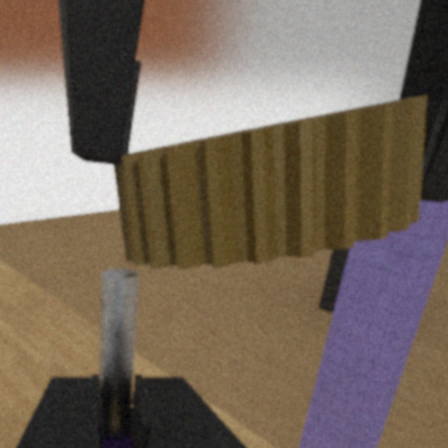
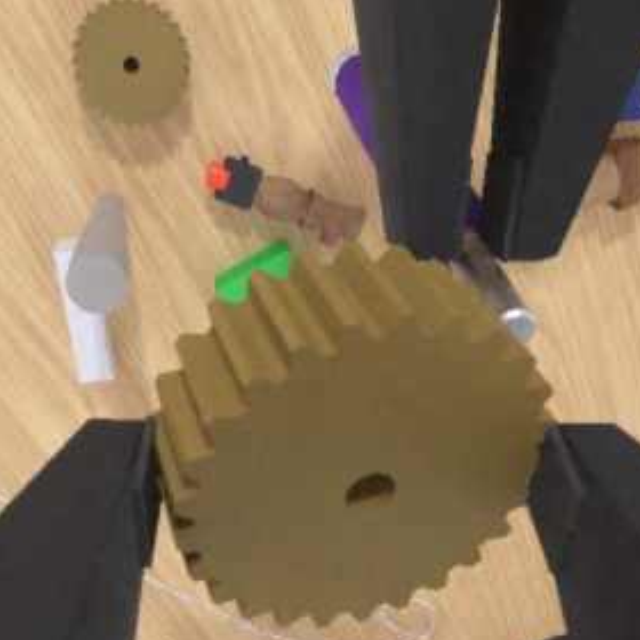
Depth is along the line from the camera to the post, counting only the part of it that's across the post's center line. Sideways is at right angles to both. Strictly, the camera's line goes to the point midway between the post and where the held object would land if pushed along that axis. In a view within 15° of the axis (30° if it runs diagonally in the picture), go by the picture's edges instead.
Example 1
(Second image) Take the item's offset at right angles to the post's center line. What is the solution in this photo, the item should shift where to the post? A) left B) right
B
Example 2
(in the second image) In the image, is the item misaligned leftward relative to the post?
Yes
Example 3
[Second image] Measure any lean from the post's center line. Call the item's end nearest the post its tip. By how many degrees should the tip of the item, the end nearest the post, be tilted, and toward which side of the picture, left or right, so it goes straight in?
9° to the right
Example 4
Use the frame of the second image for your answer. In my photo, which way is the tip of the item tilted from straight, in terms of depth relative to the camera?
Toward the camera
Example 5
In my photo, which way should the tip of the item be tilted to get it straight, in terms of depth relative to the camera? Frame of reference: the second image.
Away from the camera
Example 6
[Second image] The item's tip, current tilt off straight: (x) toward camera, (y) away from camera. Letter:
x
